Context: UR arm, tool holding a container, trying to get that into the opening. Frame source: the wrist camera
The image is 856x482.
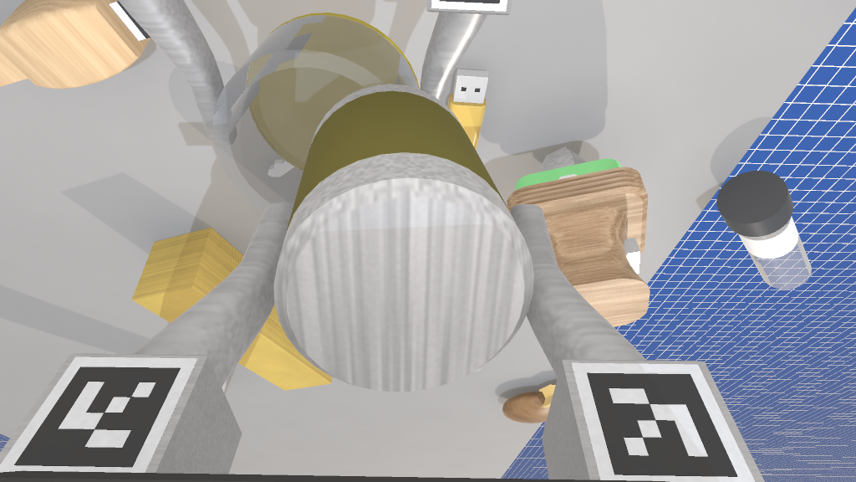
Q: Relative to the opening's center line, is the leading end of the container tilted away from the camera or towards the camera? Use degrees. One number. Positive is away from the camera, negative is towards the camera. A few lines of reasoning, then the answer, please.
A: Leading end at [390, 162]
50 mm back along its center line: [404, 277]
If it were straight, that would be at [368, 315]
The difference has a component of 41.3 px towards the camera
At about 4.43 px/mm, that's 41.3 / 4.43 = 9.3 mm
Its back end leans asin(9.3 / 50) = 11° that way, so its leading end points away from the camera
Answer: 11

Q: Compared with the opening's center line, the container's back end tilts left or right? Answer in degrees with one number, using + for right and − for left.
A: 4

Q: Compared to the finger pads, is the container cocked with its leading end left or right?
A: Left

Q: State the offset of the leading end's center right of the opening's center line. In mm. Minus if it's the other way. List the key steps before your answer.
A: Leading end at [390, 162], opening at [316, 152]
Gap along the axis ≈ 3.6 mm
Pushed straight in, it lands at [392, 155]
Its miss has a component of 73.6 px right
Scale that way ≈ 4.08 px/mm
Offset = 73.6 / 4.08 = 18.0 mm
Answer: 18.0

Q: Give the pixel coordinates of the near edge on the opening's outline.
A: [333, 72]

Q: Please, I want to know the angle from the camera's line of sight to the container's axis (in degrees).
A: 21 degrees

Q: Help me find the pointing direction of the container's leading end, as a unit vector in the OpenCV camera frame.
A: [-0.11, -0.50, 0.86]

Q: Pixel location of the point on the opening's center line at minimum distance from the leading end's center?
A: [313, 159]
